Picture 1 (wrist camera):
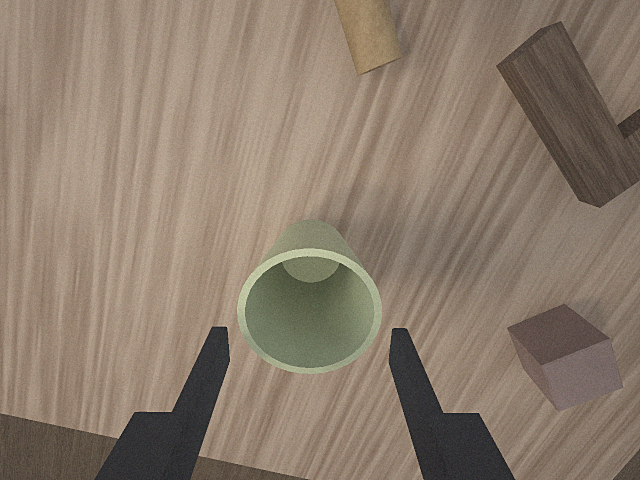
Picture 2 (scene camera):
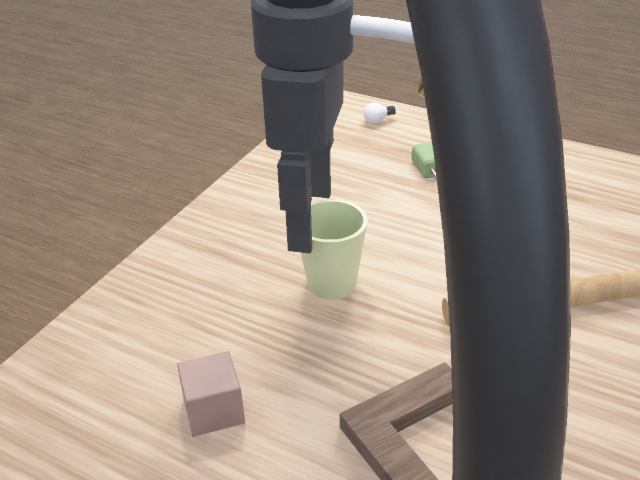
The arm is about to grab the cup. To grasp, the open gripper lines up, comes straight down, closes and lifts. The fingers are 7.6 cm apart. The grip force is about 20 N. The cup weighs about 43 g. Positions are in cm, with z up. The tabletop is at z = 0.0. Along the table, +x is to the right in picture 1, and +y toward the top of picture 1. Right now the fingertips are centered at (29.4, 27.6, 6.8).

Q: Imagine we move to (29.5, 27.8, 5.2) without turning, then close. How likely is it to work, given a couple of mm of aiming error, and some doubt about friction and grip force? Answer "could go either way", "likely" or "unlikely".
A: likely

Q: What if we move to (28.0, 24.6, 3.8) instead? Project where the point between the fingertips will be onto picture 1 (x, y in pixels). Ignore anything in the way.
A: (286, 353)

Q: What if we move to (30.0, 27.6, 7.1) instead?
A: (323, 346)

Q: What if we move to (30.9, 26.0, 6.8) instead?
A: (341, 369)

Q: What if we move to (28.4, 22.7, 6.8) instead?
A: (291, 421)
